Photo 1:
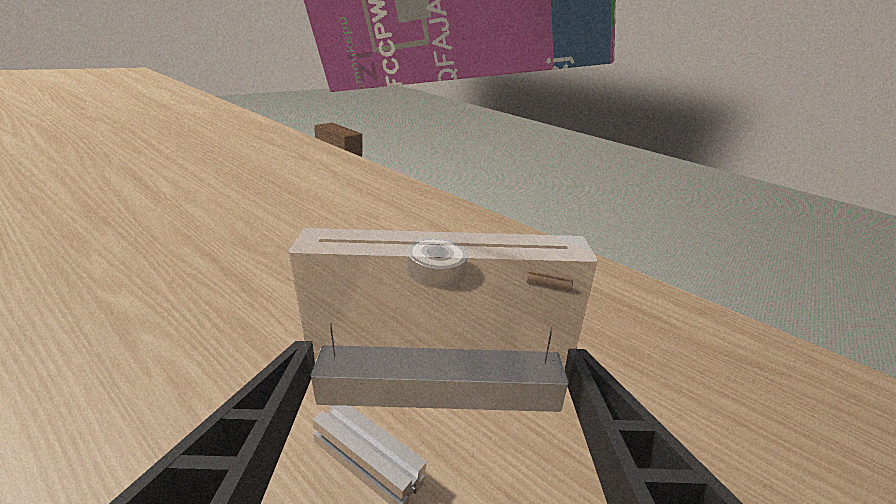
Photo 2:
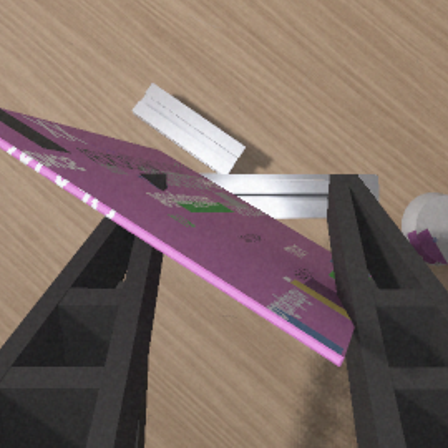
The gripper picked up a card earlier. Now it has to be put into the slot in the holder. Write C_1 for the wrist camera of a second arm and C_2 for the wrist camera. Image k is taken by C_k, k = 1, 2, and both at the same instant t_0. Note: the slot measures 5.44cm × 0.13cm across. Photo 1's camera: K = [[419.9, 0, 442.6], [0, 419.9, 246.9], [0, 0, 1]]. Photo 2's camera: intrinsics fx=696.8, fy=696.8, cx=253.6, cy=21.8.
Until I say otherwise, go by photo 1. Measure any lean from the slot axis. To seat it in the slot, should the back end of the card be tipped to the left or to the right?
right
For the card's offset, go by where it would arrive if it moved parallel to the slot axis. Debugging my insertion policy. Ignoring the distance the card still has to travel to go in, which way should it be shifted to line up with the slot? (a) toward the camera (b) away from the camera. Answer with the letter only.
b
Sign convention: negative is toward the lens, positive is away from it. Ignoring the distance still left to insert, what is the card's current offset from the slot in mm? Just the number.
-4
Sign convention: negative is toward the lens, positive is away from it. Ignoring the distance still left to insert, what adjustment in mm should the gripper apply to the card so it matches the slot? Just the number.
4
